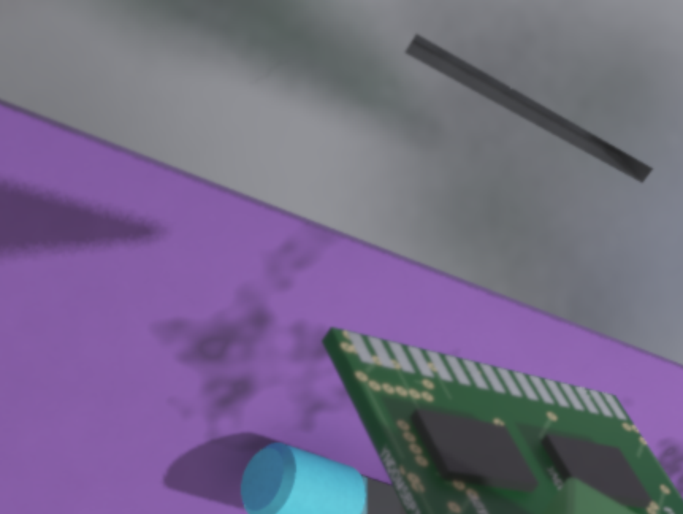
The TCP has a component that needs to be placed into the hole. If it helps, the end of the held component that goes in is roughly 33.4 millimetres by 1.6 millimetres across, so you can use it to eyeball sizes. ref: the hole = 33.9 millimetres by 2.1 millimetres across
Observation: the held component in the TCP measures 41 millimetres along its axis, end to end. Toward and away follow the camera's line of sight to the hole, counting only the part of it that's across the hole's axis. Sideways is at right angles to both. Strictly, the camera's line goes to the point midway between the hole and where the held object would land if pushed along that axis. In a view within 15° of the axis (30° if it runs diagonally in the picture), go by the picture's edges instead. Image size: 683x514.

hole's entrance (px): (541, 116)
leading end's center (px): (484, 369)
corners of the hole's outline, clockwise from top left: (416, 33), (653, 168), (642, 183), (404, 52)
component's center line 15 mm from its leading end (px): (553, 488)
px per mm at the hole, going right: 9.6
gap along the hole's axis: 25.6 mm
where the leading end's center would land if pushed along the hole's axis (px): (386, 212)
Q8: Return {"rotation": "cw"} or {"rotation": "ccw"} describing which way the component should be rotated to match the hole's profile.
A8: {"rotation": "cw"}
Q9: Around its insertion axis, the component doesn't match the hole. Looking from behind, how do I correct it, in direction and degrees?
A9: Clockwise by 2.8°
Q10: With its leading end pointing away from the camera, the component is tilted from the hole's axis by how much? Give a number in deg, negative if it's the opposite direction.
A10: -3.1
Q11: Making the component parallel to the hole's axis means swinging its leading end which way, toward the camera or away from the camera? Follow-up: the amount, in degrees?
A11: away, 3.1 degrees
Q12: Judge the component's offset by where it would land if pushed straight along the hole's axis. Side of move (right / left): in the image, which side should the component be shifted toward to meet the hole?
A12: Right
